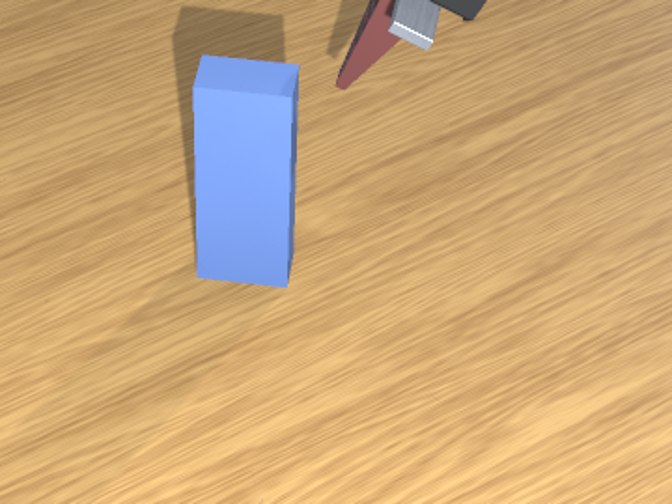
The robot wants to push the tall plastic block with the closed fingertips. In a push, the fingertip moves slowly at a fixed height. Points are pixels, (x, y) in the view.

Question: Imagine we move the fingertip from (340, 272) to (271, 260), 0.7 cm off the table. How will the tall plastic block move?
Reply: It slides along with almost no turn.
